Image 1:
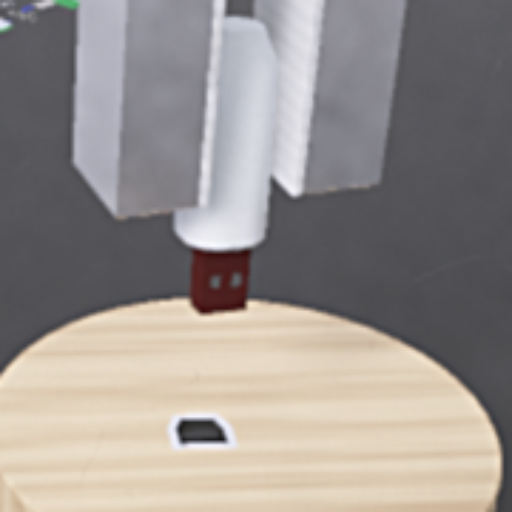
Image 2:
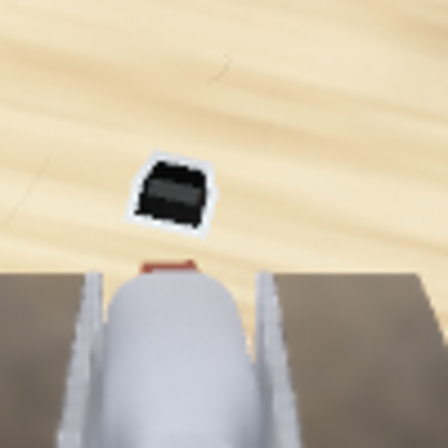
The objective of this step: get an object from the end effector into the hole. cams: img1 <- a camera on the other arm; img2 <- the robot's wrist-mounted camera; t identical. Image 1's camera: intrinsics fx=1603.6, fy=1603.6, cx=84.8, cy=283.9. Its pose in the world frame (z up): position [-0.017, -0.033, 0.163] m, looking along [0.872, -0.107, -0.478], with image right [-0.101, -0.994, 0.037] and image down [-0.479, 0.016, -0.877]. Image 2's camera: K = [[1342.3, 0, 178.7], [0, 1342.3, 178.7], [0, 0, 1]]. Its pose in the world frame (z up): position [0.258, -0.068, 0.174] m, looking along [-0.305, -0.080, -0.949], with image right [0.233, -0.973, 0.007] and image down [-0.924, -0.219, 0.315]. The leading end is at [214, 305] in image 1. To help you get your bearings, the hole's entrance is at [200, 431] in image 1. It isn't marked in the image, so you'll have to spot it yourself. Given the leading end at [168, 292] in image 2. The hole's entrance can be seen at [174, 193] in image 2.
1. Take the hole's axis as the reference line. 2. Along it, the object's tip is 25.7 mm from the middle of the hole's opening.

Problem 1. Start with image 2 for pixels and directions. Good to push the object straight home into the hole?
Not yet. Swing the object's tail end 5 degrees away from the camera, pivoting on its leading end. Turn it 13 degrees clockwise, as seen from its tail end. Move the object 1 mm right and 3 mm towards the camera. Then guide it straight in.
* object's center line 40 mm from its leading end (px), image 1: [232, 60]
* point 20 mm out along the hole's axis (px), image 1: [209, 328]
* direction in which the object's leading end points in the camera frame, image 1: [-0.04, 0.92, 0.39]
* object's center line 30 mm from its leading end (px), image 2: [179, 400]
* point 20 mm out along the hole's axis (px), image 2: [174, 251]
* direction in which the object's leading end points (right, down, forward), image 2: [-0.04, -0.23, 0.97]
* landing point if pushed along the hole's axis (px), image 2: [168, 212]
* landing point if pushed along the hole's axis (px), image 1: [202, 440]
